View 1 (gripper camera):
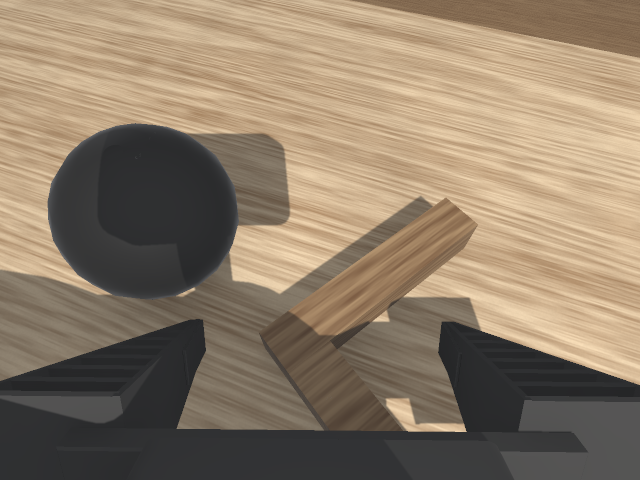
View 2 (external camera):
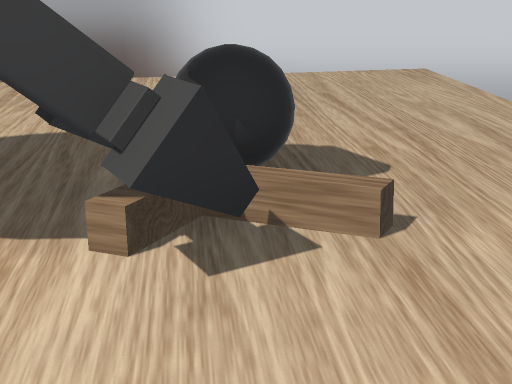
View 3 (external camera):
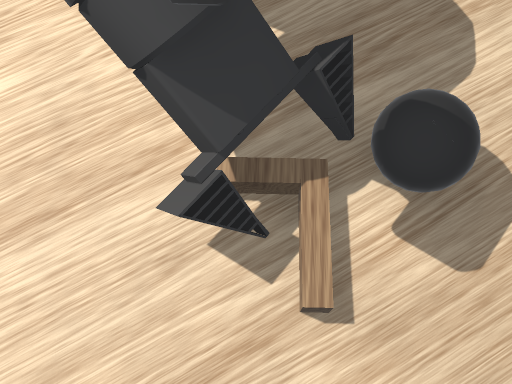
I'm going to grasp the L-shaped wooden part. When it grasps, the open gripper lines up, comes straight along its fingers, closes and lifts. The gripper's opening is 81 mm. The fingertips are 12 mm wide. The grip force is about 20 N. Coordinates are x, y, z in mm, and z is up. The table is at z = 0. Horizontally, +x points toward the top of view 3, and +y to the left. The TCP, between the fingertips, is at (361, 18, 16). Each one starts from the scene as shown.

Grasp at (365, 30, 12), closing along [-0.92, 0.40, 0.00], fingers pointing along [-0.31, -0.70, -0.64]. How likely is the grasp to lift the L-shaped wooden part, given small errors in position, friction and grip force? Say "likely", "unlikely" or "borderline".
likely

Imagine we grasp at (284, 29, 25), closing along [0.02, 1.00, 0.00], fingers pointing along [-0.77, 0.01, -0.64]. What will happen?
The fingers miss it, and close on air.

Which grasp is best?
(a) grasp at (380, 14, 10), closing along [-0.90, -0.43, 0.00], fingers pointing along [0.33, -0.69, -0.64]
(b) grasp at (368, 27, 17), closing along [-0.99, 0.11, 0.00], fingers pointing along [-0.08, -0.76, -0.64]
(b)

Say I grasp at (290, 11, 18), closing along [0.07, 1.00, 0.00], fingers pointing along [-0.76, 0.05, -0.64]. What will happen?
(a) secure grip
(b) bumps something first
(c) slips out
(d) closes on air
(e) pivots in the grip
a

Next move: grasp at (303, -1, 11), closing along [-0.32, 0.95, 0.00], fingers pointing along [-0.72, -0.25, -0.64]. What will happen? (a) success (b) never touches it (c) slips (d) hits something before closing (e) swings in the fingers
d

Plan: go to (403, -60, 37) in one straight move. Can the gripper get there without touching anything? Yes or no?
No

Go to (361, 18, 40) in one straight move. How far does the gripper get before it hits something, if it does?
All the way
